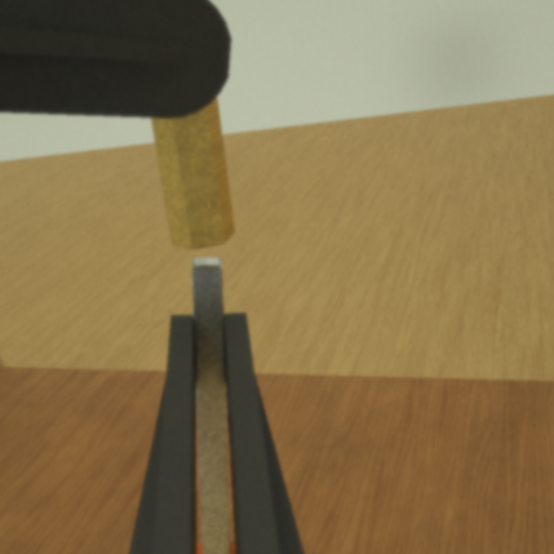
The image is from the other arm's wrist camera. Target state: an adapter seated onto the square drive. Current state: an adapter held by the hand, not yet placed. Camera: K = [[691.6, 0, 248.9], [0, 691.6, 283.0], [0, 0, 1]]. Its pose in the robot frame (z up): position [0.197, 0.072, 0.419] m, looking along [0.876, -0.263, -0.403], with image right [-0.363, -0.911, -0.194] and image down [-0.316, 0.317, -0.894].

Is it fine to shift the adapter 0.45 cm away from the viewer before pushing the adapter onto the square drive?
No. Tilt the adapter's tail end 6 degrees to the right, pivoting on its leading end. Twist it 20 degrees anticlockwise, as seen from its tail end. Then make that move, and guide it straight on.
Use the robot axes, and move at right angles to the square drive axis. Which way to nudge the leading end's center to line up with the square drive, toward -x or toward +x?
+x
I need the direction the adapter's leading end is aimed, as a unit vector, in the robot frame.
[-0.03, 0.09, -1.00]
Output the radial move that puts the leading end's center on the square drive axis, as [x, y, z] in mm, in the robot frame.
[4.2, -1.8, -0.4]
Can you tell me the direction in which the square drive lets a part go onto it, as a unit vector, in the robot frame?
[0.00, 0.20, -0.98]
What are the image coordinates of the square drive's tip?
(207, 261)
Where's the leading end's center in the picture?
(203, 239)
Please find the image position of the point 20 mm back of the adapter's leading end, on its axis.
(188, 137)
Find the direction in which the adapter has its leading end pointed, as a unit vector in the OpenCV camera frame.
[0.12, 0.93, 0.35]
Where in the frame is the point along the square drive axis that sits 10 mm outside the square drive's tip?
(205, 213)
